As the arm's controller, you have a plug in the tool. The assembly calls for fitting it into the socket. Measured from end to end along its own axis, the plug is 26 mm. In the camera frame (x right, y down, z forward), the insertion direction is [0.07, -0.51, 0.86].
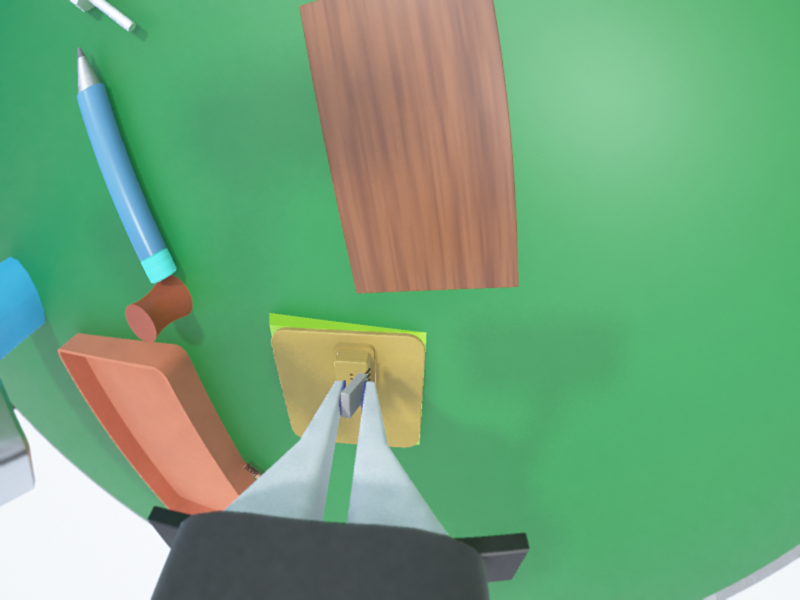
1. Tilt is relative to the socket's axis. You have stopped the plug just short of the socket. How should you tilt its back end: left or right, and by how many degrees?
Right, 16°

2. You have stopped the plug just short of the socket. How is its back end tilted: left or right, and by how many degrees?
Left, 16°

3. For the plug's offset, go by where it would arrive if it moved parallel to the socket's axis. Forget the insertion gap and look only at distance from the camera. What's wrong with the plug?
Too close to the camera.

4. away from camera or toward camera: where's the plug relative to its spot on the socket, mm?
toward camera, 9 mm

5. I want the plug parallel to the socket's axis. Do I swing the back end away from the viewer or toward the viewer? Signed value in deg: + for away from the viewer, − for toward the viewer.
10

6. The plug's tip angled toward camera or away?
away
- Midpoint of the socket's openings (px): [352, 381]
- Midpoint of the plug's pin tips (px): [369, 376]
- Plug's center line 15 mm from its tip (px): [356, 393]
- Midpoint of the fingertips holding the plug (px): [355, 386]
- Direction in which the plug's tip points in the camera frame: [0.30, -0.28, 0.91]
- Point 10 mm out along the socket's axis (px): [348, 396]
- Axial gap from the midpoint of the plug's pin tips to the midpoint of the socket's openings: 4 mm
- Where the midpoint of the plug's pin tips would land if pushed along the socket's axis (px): [370, 370]
